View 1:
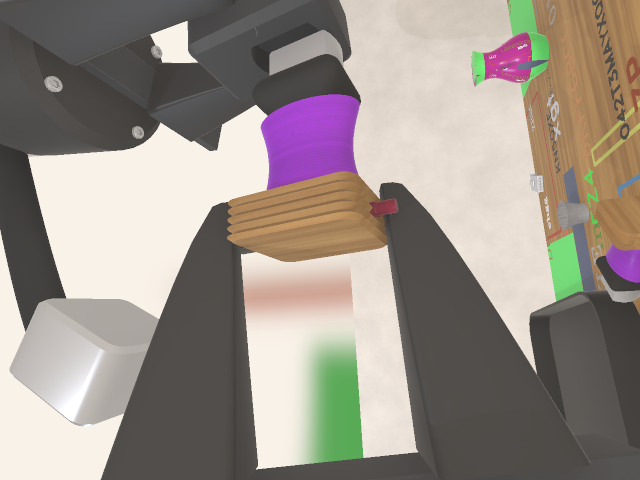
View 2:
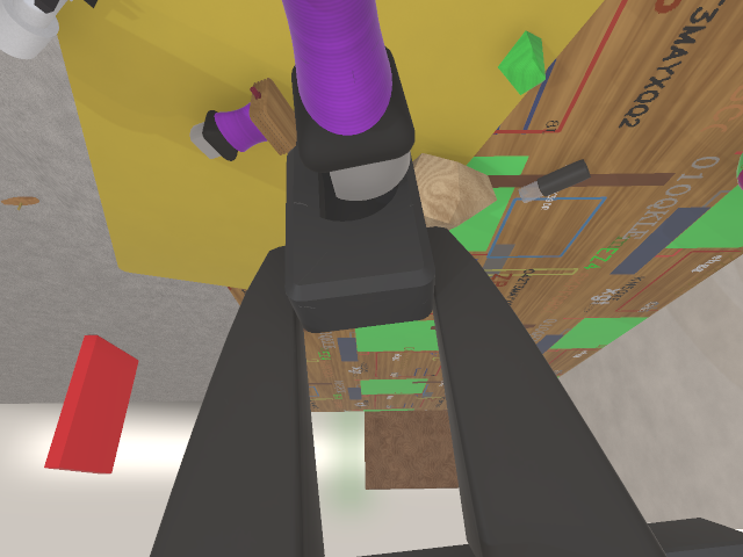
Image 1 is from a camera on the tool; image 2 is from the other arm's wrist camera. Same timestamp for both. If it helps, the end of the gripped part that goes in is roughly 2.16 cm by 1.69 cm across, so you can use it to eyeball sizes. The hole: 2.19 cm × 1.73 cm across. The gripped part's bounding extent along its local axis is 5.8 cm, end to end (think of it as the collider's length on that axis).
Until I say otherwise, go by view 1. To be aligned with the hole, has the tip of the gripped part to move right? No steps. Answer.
no
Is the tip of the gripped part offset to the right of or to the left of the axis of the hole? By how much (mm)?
right, 4.9 mm
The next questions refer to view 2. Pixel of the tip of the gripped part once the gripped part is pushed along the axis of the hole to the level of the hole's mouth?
[361, 166]
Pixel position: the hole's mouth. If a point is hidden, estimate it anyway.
[347, 181]
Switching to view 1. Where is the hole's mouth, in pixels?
[288, 50]
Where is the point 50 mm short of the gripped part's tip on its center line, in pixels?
[311, 213]
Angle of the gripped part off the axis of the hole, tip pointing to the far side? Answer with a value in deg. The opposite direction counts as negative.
1
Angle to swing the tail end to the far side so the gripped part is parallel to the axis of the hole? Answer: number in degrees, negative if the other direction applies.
1
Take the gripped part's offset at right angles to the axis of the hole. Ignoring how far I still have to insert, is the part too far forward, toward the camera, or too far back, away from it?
It's too far back.
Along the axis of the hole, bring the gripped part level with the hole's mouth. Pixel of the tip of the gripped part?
[305, 52]
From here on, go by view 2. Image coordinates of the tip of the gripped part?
[360, 163]
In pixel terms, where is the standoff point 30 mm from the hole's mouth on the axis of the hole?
[322, 41]
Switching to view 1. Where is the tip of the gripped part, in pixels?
[306, 55]
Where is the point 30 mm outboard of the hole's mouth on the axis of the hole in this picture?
[297, 141]
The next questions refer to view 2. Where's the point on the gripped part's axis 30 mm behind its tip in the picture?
[334, 26]
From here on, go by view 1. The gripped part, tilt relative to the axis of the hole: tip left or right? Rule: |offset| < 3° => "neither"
right
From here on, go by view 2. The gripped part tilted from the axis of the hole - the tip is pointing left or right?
right
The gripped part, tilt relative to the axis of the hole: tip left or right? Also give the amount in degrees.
right, 2°
